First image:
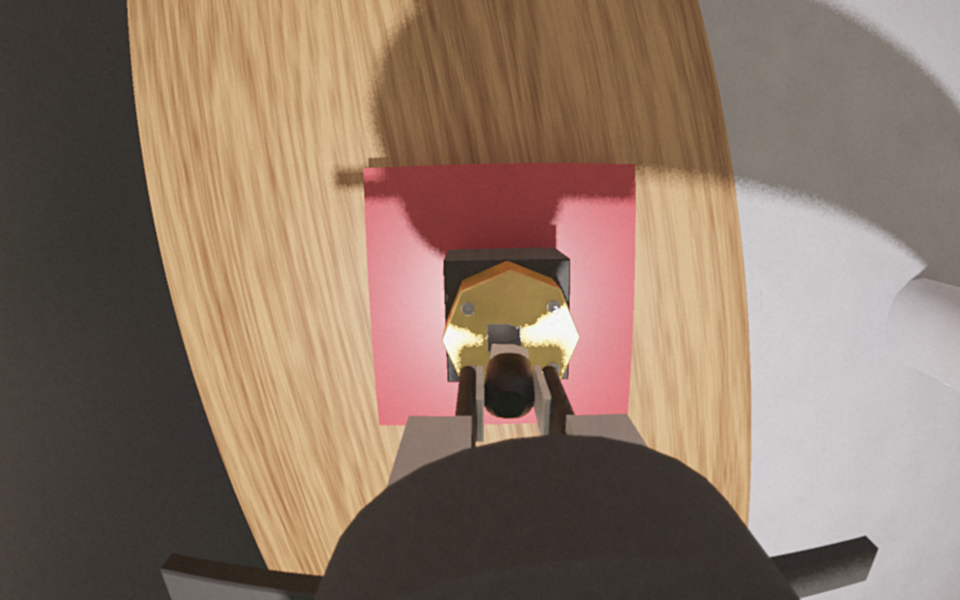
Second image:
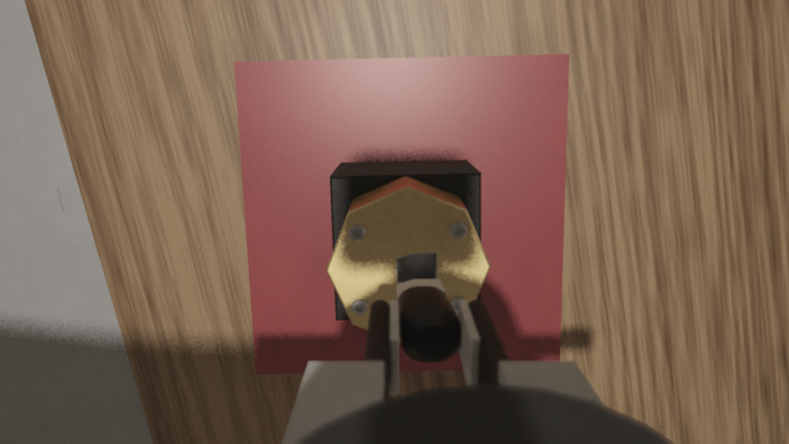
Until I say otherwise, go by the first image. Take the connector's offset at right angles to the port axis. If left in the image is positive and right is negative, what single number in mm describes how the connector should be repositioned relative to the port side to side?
+0.8 mm

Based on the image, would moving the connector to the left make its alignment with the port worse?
No

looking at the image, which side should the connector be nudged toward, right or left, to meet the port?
left

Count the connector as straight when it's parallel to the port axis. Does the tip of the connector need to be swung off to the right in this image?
No.
